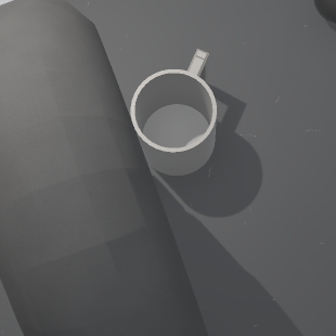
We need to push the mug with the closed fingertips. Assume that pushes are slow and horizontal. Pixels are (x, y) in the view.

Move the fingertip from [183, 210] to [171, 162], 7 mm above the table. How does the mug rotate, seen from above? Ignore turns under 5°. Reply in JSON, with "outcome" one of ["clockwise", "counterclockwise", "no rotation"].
{"outcome": "clockwise"}

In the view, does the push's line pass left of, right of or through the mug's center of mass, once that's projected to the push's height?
Left of it

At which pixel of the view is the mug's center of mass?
[178, 121]

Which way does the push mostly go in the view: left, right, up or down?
up
